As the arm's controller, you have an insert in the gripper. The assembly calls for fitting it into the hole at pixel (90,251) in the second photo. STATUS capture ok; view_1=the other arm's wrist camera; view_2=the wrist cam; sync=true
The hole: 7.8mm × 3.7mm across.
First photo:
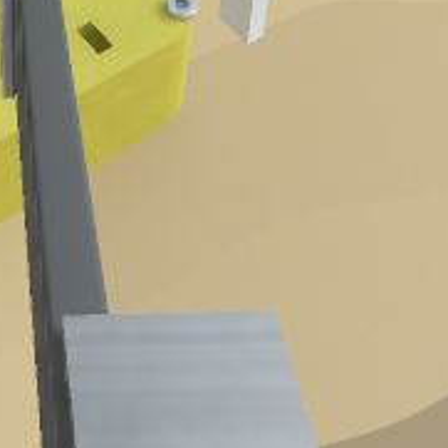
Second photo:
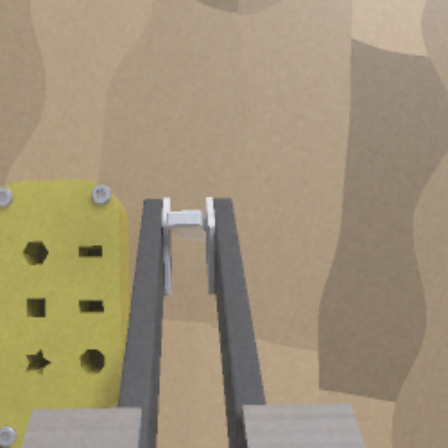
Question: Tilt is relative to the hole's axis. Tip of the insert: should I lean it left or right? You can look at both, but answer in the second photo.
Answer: Left.
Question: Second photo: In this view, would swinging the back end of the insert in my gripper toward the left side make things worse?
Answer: Yes
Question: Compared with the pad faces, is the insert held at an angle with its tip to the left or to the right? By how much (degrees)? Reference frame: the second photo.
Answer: 4 degrees right
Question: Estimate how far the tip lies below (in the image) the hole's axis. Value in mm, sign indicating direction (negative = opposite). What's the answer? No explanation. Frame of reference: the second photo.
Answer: -2.6
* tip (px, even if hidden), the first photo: [240, 28]
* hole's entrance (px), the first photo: [94, 37]
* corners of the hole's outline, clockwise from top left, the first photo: [75, 29], [90, 21], [113, 46], [98, 54]
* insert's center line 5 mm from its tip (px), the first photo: [242, 8]
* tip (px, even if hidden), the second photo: [197, 235]
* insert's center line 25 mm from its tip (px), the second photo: [191, 228]
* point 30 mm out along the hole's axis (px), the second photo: [74, 246]
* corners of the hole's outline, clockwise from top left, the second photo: [78, 246], [101, 245], [102, 256], [78, 257]
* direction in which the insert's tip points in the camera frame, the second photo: [0.07, 0.04, 1.00]
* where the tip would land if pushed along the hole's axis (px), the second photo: [199, 243]
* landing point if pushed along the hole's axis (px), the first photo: [218, 156]
